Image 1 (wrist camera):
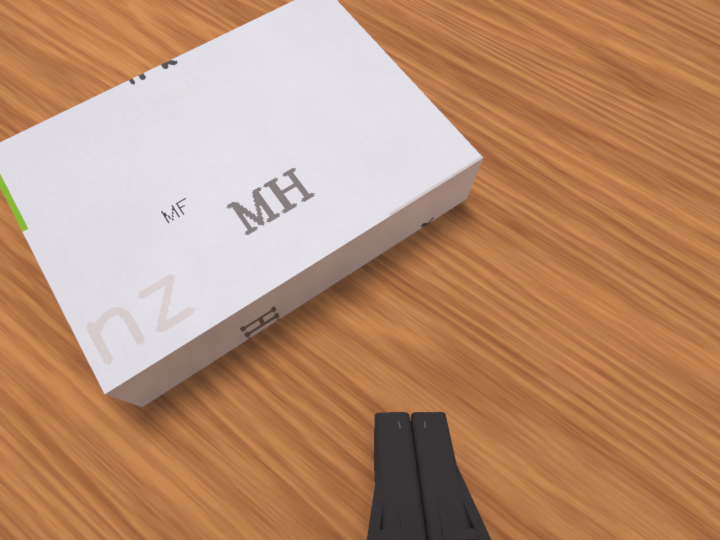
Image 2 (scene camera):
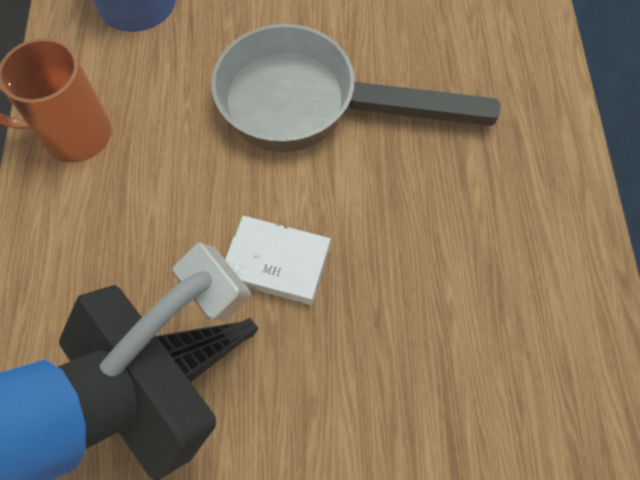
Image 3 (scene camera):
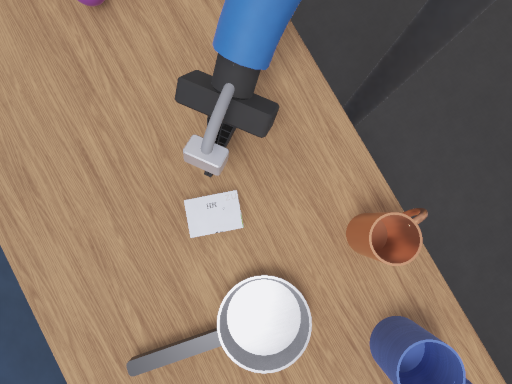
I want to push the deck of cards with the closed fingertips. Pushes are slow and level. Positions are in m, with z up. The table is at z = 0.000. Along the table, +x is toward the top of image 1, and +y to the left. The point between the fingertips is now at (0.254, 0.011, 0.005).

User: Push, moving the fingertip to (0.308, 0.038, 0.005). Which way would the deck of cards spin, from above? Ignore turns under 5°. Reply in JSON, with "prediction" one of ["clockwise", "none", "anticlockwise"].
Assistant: {"prediction": "anticlockwise"}

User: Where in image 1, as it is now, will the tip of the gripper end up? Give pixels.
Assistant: (277, 177)
